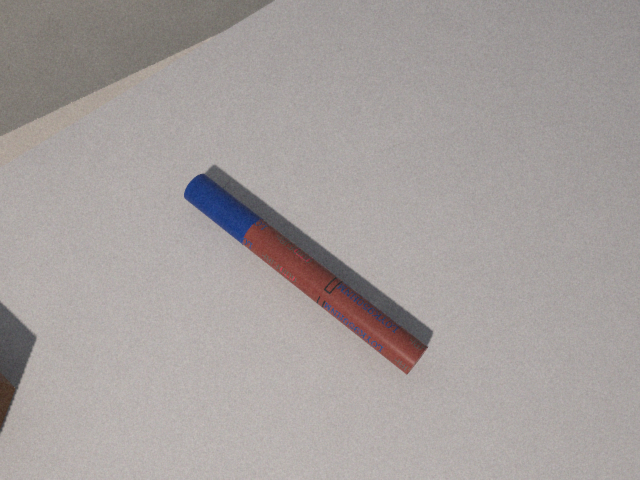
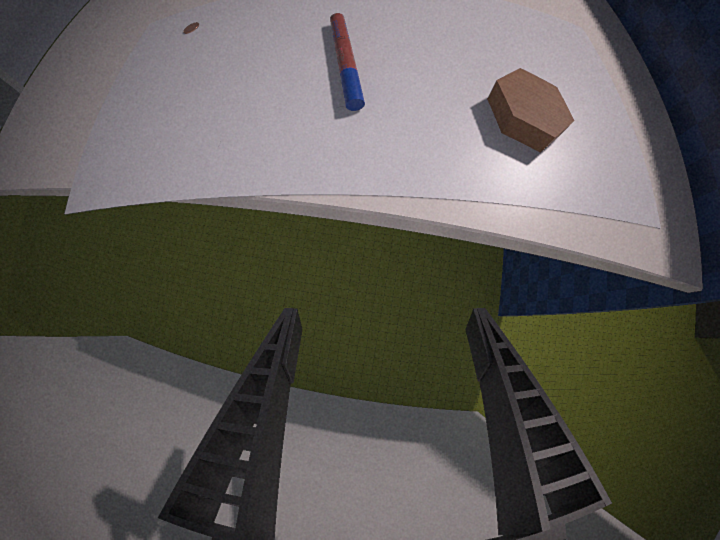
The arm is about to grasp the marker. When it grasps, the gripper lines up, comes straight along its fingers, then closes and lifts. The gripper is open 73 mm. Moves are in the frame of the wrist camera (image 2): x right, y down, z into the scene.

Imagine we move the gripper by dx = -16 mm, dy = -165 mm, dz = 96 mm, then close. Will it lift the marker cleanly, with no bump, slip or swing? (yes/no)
yes

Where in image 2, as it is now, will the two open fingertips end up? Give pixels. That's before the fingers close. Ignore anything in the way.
(310, 98) and (397, 97)

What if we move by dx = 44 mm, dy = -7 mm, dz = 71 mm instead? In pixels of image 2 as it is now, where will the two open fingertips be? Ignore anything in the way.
(388, 292) and (491, 291)

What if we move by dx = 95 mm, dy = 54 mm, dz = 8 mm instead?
(493, 412) and (594, 393)
